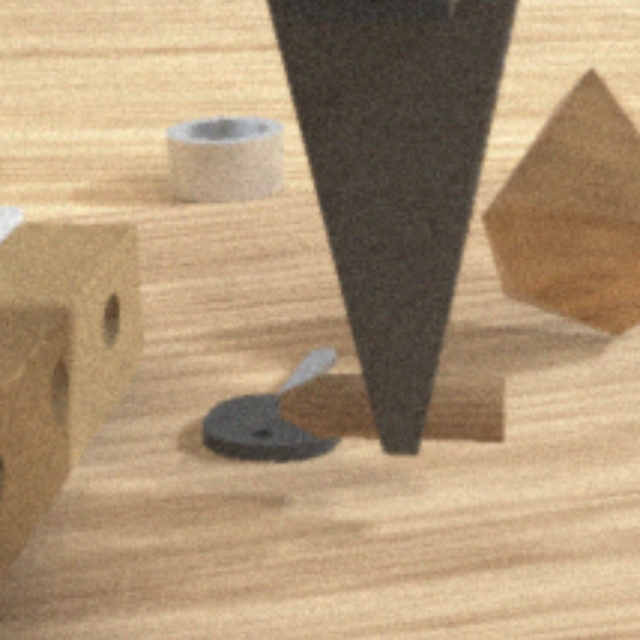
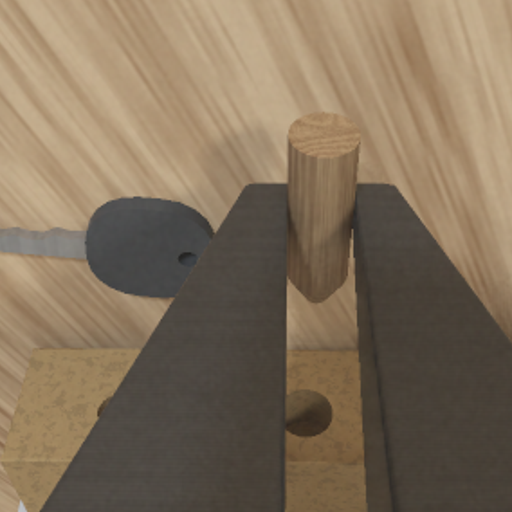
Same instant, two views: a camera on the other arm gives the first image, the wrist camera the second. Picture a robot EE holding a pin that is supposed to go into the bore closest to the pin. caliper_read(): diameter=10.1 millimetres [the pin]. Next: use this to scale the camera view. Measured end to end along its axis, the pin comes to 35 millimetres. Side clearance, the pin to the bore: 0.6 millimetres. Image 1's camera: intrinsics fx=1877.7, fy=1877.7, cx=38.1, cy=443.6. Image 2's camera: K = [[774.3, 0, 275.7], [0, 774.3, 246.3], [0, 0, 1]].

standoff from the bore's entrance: 36.8 mm

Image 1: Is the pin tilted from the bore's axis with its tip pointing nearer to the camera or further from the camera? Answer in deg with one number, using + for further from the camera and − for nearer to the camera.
1
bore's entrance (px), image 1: [60, 393]
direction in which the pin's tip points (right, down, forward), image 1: [-0.96, -0.03, 0.29]
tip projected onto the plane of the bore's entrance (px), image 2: [311, 411]
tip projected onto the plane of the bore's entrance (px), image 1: [58, 397]
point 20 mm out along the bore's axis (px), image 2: [307, 354]
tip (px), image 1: [281, 404]
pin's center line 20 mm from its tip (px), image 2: [320, 210]
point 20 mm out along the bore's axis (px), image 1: [179, 397]

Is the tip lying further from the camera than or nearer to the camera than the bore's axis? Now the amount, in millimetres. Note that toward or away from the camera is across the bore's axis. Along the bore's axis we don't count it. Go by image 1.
1.0 mm nearer

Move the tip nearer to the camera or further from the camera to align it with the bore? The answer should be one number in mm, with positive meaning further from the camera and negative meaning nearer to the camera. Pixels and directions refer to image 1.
1.0
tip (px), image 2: [316, 294]
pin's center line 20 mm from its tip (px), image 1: [408, 407]
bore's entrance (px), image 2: [305, 412]
